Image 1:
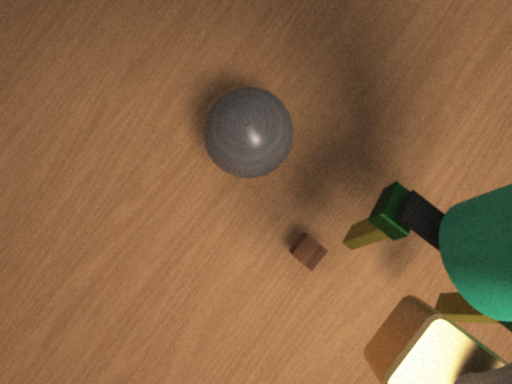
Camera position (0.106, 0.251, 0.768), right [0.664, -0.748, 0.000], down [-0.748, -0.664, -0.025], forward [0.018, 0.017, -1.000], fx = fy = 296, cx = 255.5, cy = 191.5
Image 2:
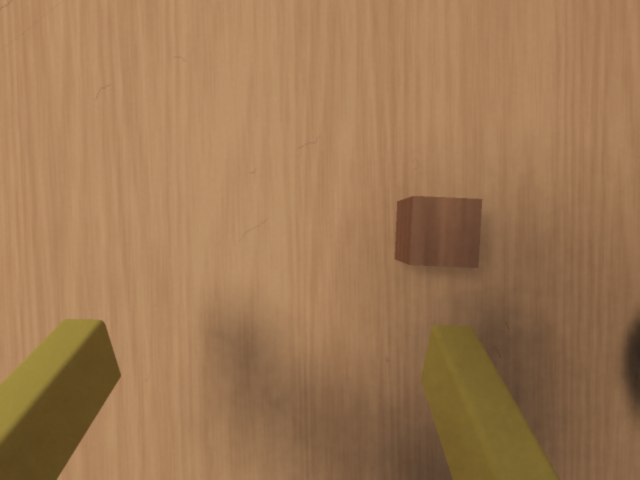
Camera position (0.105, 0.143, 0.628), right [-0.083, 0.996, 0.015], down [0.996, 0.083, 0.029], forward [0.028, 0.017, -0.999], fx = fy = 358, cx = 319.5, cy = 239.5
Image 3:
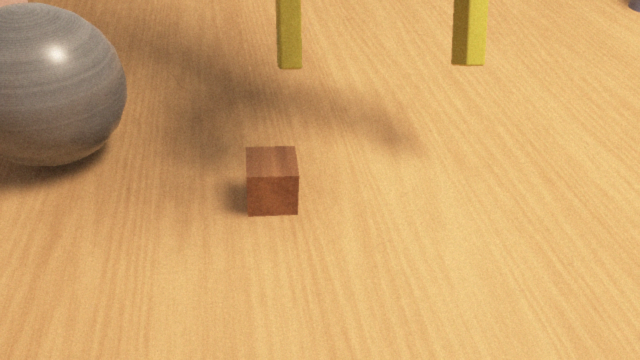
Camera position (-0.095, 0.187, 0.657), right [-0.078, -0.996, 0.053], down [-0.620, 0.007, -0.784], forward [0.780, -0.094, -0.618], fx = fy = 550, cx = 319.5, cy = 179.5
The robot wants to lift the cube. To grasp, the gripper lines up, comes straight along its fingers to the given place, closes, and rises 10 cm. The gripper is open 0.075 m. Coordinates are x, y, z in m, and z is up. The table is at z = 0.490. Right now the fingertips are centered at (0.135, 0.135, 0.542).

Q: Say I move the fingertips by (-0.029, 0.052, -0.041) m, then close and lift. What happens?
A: It's held firmly, and lifts cleanly.

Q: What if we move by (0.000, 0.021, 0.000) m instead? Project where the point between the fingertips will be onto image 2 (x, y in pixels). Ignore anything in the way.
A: (357, 357)

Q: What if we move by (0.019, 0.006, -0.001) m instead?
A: (289, 427)

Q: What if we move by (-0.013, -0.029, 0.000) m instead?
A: (154, 288)

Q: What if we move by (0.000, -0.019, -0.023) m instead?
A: (219, 320)

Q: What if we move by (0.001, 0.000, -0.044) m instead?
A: (285, 313)

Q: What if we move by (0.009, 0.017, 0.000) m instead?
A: (338, 390)

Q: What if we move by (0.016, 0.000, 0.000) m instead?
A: (266, 413)
